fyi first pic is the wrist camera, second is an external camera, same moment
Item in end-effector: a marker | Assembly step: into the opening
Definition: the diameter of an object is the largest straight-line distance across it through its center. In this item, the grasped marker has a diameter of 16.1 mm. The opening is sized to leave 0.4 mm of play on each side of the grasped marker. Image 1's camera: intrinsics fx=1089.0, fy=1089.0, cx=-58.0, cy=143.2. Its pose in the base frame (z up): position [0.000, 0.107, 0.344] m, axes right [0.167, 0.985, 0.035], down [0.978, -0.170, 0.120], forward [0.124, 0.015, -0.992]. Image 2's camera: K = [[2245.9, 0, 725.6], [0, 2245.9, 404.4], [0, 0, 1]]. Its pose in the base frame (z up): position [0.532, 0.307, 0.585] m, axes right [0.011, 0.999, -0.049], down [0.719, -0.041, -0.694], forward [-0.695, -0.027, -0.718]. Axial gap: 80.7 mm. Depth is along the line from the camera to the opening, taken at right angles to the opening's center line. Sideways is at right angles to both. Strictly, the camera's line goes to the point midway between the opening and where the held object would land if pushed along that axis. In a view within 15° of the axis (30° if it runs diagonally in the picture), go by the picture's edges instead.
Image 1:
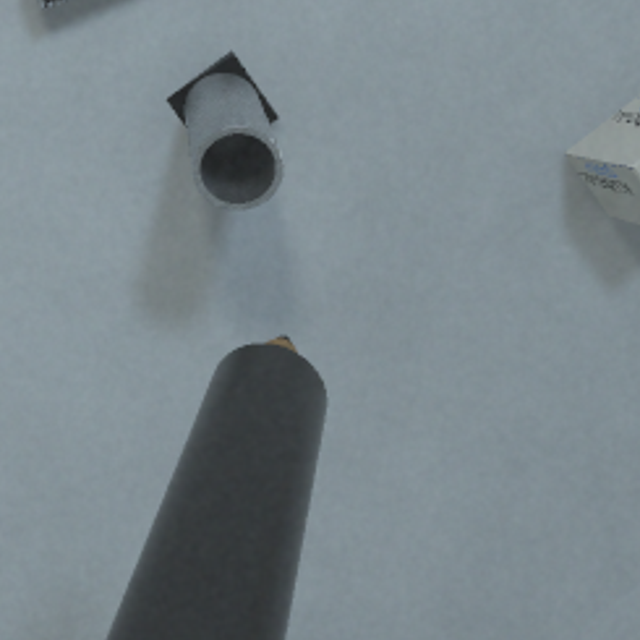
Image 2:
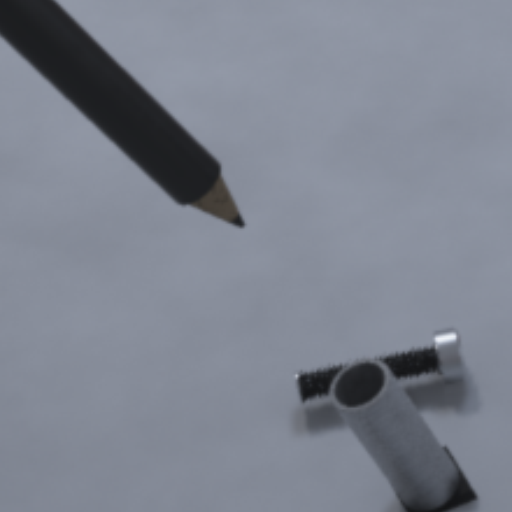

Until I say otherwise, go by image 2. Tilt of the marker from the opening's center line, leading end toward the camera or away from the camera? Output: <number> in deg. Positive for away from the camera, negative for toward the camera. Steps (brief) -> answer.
If it were straight, the marker would be seen about 50° from end-on
It's seen about 59° from end-on
Its tail end leans 59 - 50 = 9° away from the camera, so its leading end points toward the camera
=> -9
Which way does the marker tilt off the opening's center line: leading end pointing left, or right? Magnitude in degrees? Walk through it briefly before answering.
Leading end at [242, 226]
50 mm back along its center line: [122, 110]
If it were straight, that would be at [157, 104]
The difference has a component of 31.6 px left
At about 3.86 px/mm, that's 31.6 / 3.86 = 8.2 mm
Its tail end leans asin(8.2 / 50) = 9° that way, so its leading end points right
=> Right, 9 degrees
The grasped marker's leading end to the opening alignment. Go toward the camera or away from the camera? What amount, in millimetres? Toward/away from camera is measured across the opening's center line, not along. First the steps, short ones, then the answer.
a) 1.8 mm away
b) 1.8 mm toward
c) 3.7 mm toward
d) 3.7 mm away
Image 2: leading end at [242, 226], opening at [359, 384]
Image 1: leading end at [284, 340], opening at [237, 168]
Let g be the gap along the axis, d the offset away from image 2's camera, and s the offset to the right in image 2
s ≈ -1.2 mm
In image 2 it looks 54.4 mm out along the axis: 0.7 g + 0.71 d = 54.4
In image 1 it looks 28.1 mm out along the axis: 0.3 g - 0.88 d - 0.37 s = 28.1
Solving: g = 81.4 mm, d = -3.7 mm
=> d
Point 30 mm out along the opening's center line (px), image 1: [249, 212]
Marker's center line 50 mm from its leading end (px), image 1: [234, 510]
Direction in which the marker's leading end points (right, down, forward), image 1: [0.40, -0.24, 0.89]
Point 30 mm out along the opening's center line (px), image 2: [318, 325]
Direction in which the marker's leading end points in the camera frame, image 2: [0.49, 0.56, 0.67]
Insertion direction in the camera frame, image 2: [0.28, 0.57, 0.77]
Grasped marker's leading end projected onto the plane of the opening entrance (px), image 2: [360, 393]
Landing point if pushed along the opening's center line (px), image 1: [242, 183]
